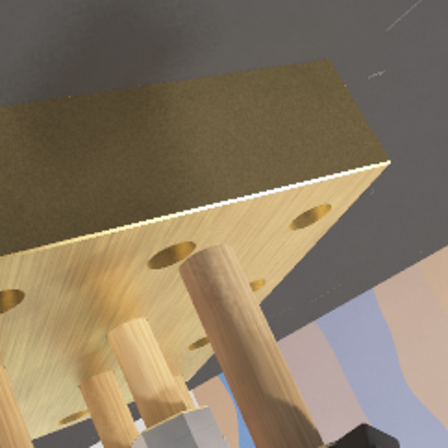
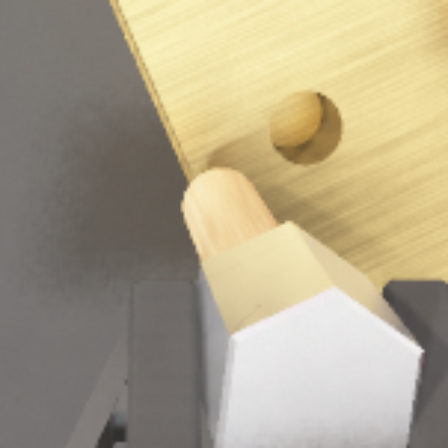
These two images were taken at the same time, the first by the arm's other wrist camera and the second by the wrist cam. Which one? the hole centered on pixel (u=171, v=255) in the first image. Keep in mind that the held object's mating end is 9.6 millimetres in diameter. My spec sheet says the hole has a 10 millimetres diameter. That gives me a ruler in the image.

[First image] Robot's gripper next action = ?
Shift the held object 5.1 mm left and 14.3 mm farther from the camera. Then guide it straight in.
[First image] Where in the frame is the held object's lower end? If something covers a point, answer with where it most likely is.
(205, 259)
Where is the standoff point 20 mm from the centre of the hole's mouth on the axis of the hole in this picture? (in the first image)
(216, 351)
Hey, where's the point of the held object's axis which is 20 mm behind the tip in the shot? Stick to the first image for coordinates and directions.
(255, 369)
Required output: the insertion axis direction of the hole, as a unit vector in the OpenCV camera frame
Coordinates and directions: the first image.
[-0.43, -0.85, 0.29]
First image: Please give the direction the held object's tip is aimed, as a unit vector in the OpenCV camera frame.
[-0.40, -0.86, 0.33]
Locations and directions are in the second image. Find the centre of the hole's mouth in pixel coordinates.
(306, 128)
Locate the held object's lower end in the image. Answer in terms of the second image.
(220, 205)
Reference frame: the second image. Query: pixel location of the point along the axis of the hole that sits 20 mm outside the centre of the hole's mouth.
(344, 160)
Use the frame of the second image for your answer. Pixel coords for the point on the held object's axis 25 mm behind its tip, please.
(257, 276)
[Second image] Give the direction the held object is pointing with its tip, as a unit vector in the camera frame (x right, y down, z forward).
[-0.11, -0.09, 0.99]
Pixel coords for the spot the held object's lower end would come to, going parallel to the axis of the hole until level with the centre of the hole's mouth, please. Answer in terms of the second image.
(210, 189)
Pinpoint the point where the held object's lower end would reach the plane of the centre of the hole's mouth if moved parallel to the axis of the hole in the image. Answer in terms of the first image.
(184, 217)
